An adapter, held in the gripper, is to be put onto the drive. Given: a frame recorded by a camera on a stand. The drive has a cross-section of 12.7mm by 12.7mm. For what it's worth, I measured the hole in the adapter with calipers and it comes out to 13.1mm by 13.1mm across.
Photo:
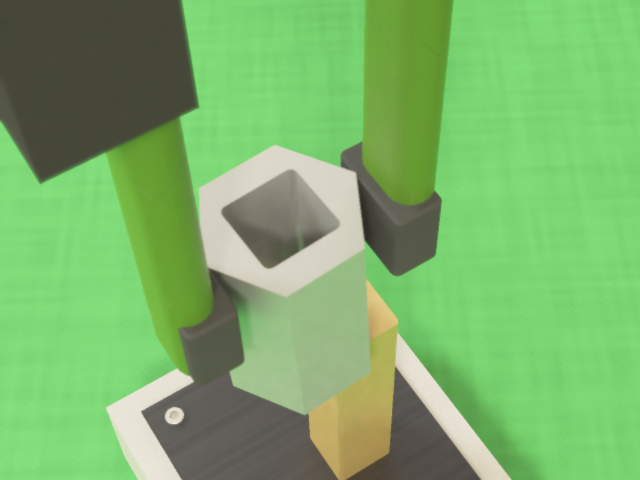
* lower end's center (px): (299, 344)
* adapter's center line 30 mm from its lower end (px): (284, 249)
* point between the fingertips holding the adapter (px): (294, 282)
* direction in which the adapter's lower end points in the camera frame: [0.05, 0.55, 0.83]
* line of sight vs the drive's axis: 30°

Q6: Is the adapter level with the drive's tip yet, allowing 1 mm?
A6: yes
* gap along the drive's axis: 0.6 mm
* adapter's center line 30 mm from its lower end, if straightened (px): (292, 247)
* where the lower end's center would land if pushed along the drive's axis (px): (299, 346)
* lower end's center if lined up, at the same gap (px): (349, 311)

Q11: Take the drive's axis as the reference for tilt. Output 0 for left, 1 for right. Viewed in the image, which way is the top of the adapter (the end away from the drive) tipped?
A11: 0

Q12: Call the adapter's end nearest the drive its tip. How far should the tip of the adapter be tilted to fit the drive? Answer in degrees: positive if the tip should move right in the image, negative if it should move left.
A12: -2°

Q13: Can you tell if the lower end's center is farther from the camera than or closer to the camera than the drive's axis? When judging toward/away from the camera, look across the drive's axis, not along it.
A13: closer

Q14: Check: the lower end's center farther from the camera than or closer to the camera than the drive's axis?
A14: closer

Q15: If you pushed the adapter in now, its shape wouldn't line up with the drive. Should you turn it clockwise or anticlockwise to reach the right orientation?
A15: Turn it clockwise.

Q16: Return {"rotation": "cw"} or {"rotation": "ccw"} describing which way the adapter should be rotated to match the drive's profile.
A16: {"rotation": "cw"}
